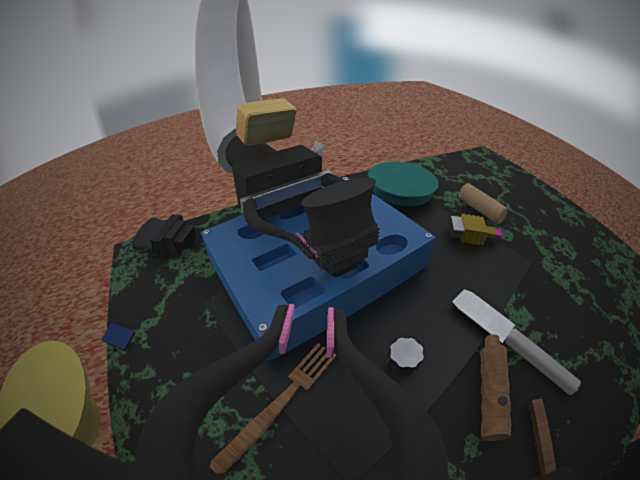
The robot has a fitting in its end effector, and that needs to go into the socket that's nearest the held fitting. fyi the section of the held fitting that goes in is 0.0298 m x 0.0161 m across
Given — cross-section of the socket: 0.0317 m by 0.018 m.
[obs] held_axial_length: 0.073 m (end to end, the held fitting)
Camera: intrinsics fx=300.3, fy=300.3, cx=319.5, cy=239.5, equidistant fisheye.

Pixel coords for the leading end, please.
[342, 266]
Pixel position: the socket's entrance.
[351, 266]
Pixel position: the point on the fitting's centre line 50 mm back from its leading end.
[341, 218]
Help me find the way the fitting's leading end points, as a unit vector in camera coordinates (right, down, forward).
[0.06, 0.75, 0.66]
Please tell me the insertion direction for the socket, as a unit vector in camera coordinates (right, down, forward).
[0.02, 0.76, 0.65]
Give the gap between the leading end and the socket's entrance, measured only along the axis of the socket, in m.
0.0030 m
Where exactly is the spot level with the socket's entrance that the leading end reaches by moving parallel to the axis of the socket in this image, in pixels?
[341, 269]
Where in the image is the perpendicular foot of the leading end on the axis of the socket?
[351, 263]
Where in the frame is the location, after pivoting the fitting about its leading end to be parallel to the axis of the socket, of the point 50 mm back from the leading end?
[343, 218]
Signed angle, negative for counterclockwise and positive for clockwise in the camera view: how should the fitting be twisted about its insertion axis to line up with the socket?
-5°
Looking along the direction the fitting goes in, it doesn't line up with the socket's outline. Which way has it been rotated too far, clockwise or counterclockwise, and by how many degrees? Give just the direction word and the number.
clockwise 5
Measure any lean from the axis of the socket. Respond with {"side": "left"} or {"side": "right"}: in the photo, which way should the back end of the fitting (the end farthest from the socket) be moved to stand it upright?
{"side": "right"}
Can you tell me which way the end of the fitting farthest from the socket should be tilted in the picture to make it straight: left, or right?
Right
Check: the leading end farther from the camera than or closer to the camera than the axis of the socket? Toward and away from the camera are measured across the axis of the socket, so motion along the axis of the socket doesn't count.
Closer
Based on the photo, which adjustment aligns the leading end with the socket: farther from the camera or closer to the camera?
Farther
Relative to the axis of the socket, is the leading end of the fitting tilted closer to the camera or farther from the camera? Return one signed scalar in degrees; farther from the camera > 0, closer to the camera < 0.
1
